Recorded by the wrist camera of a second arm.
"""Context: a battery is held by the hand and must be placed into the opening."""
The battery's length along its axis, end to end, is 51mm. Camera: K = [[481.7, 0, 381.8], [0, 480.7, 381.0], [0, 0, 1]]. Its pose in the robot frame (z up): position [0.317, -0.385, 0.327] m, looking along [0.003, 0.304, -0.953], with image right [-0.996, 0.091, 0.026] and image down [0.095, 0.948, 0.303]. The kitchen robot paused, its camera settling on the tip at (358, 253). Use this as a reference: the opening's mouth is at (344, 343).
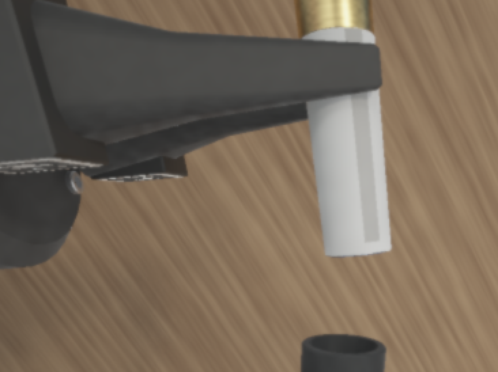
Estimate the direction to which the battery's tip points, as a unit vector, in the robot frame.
[0.00, 1.00, -0.04]
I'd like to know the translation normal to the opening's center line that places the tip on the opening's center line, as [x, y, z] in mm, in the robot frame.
[1.8, -0.1, 5.9]
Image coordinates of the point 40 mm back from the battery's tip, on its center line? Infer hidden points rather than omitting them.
(336, 35)
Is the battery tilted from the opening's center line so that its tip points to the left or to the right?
right
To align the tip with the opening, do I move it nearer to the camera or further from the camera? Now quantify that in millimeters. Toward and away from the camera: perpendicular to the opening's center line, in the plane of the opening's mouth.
nearer, 6 mm
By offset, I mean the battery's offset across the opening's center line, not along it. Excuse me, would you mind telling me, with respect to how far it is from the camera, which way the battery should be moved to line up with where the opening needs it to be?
Nearer the camera
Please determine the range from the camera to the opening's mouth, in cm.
10.5 cm
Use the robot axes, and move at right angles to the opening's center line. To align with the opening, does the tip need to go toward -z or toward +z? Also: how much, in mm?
+z, 6 mm
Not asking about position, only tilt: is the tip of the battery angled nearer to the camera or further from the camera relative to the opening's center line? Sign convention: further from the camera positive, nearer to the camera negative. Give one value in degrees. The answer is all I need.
0
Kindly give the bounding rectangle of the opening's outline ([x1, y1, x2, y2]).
[309, 335, 378, 353]
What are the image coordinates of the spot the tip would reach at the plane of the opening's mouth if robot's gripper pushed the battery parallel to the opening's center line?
(353, 337)
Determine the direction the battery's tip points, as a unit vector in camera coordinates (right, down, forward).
[0.09, 0.94, 0.34]
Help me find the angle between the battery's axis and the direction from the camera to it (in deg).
85°
